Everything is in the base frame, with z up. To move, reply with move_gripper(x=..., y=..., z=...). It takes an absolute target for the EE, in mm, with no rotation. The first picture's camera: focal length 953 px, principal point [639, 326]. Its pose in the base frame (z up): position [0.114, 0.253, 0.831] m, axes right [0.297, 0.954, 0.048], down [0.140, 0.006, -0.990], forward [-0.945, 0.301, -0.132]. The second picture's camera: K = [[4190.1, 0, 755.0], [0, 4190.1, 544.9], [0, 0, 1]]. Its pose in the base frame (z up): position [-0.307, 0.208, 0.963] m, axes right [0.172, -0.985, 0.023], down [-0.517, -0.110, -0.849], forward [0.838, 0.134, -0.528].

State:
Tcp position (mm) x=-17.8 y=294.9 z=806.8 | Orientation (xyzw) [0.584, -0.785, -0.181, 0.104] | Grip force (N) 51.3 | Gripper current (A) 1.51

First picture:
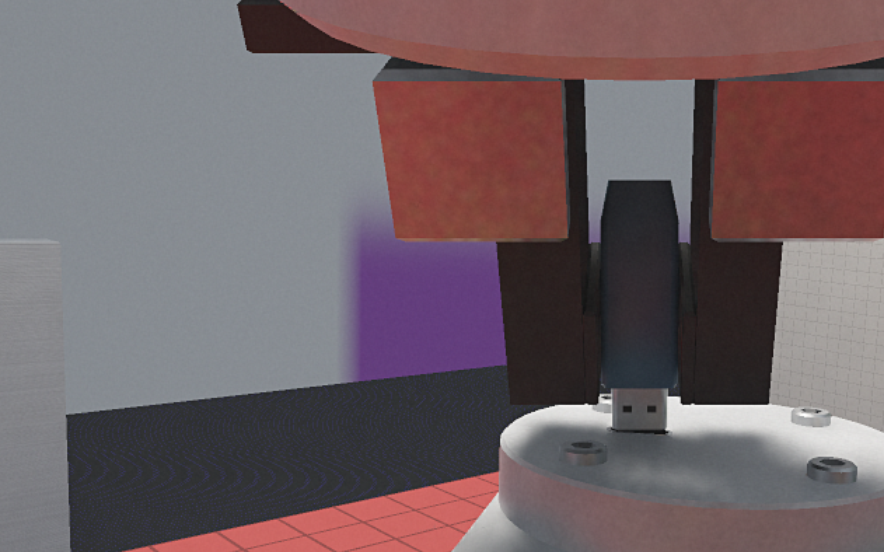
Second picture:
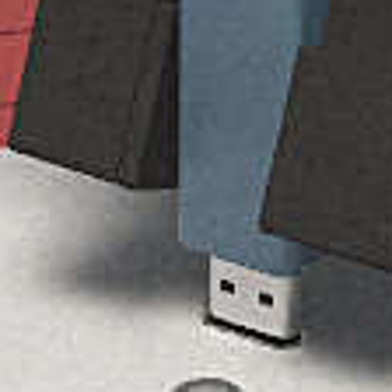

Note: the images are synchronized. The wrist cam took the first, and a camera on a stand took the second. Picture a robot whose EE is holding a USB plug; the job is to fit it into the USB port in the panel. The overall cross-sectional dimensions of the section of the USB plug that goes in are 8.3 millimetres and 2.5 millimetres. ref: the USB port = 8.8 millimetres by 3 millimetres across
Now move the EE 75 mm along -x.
move_gripper(x=-92.8, y=294.9, z=806.8)
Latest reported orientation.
[0.584, -0.785, -0.181, 0.104]
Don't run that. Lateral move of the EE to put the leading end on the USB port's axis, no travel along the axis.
move_gripper(x=-17.9, y=294.9, z=806.8)
